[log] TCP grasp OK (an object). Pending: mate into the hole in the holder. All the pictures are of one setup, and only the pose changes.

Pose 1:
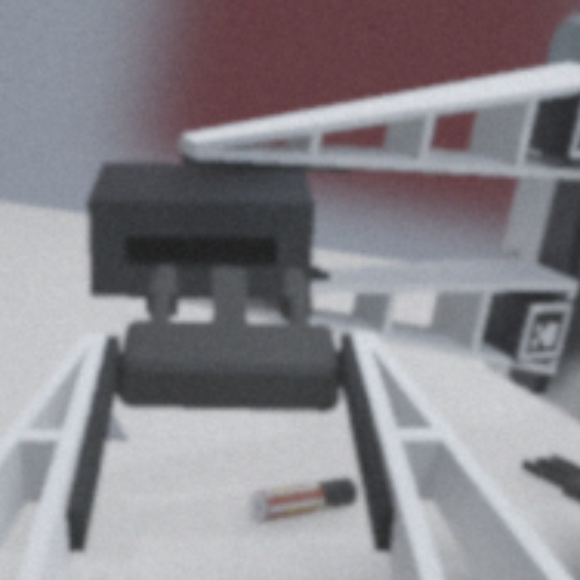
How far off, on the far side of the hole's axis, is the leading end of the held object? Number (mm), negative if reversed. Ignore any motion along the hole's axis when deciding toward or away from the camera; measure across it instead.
-0.2
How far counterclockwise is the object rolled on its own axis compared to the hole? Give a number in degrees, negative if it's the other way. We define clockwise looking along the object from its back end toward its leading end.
0
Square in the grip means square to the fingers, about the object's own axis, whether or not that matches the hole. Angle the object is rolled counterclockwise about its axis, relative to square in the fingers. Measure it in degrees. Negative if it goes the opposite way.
-2
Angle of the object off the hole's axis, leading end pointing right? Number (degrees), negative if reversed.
1
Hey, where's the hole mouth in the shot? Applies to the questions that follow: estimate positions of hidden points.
(200, 251)
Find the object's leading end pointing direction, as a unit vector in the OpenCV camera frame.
[0.00, -0.41, 0.91]

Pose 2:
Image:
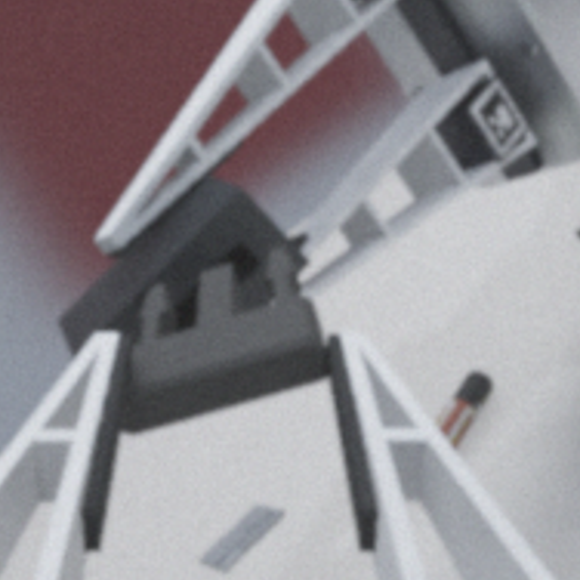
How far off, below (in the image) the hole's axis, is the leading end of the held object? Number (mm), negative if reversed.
-6.4
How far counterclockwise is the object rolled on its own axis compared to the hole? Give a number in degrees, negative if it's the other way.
-22
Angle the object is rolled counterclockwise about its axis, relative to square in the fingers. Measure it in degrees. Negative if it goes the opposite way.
19
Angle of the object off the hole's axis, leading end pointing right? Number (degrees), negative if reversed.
15
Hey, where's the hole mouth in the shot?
(195, 309)
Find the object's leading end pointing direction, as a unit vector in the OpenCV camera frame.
[0.00, -0.41, 0.91]

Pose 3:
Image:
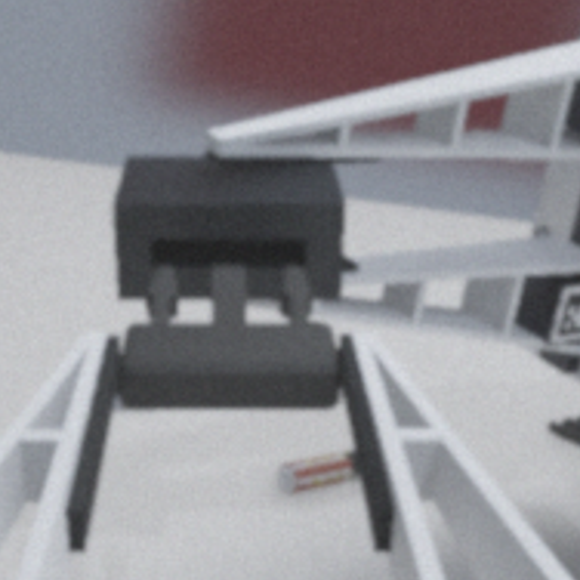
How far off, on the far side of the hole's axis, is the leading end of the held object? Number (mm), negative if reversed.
0.0
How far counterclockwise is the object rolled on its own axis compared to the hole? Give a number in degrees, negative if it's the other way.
0
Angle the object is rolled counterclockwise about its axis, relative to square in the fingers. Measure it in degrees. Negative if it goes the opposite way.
0
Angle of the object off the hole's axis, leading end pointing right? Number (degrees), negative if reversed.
0
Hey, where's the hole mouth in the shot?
(229, 253)
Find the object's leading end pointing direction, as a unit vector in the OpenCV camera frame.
[0.00, -0.41, 0.91]

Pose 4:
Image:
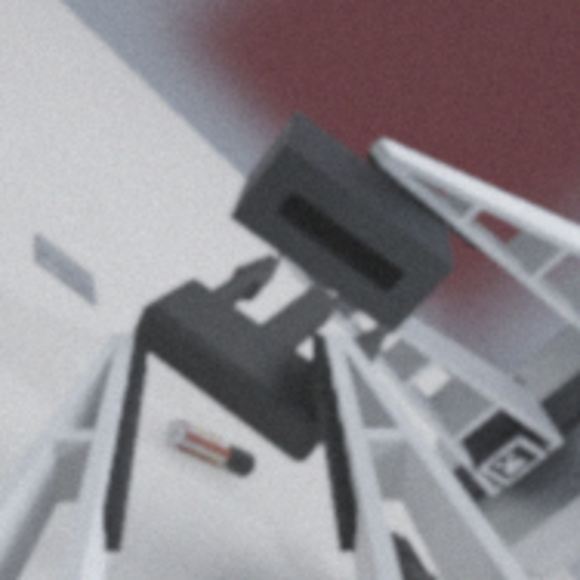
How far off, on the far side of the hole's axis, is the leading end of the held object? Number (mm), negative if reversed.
-1.2
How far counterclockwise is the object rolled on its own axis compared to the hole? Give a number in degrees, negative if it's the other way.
11
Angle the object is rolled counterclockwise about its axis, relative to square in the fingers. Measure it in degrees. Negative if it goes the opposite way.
-26
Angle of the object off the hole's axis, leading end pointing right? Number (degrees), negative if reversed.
20
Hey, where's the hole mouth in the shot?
(340, 242)
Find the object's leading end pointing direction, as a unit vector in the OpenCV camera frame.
[0.49, -0.27, 0.83]
